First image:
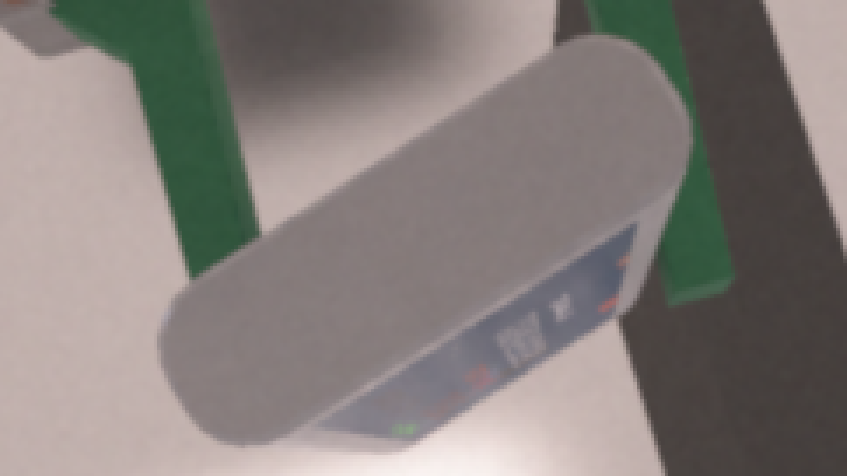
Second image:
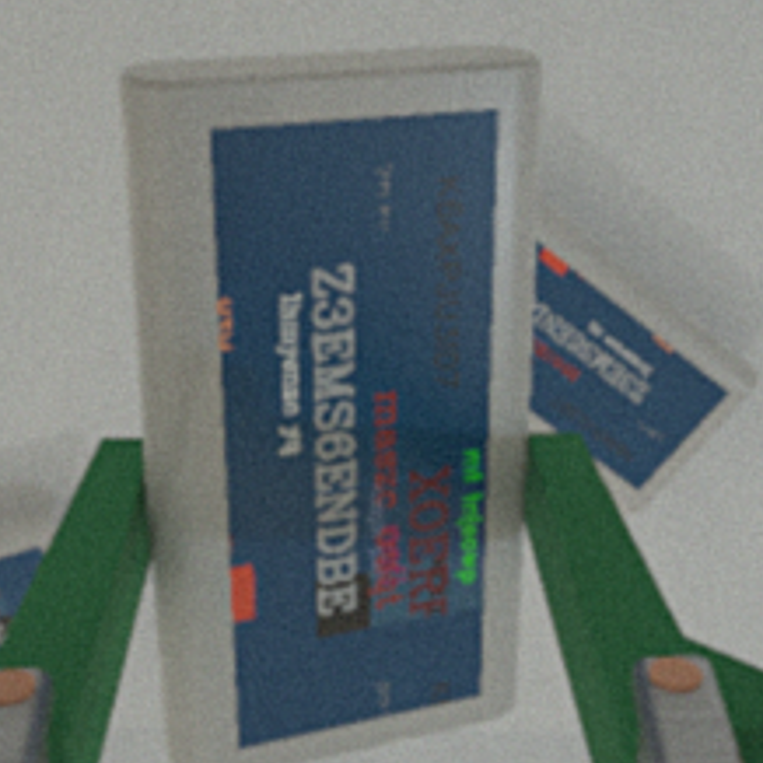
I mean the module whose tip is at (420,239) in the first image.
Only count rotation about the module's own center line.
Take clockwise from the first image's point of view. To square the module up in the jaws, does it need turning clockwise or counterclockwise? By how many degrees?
clockwise, 18°
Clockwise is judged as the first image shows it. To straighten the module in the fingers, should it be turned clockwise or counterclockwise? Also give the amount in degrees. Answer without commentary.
clockwise, 18°
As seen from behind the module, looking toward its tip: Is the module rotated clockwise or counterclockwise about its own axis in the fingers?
clockwise
